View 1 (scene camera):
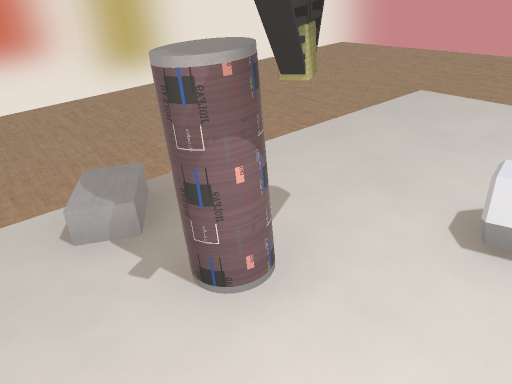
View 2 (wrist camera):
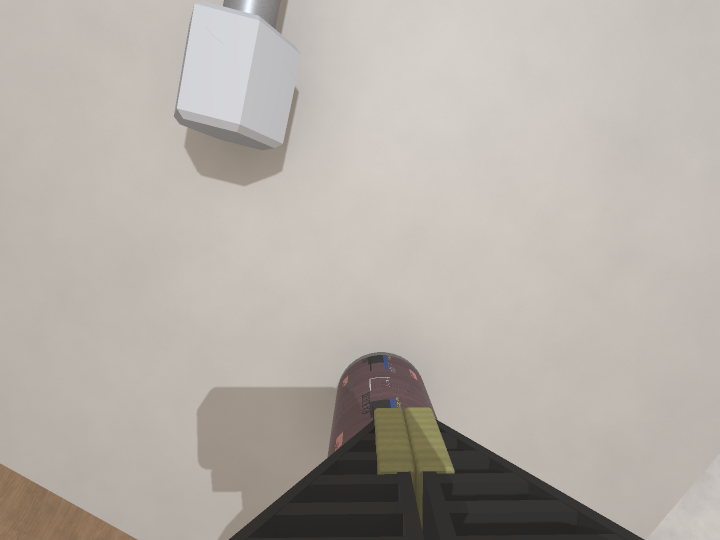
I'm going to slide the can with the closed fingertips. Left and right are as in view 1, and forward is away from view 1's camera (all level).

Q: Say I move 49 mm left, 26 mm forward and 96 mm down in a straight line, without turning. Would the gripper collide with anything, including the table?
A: Yes
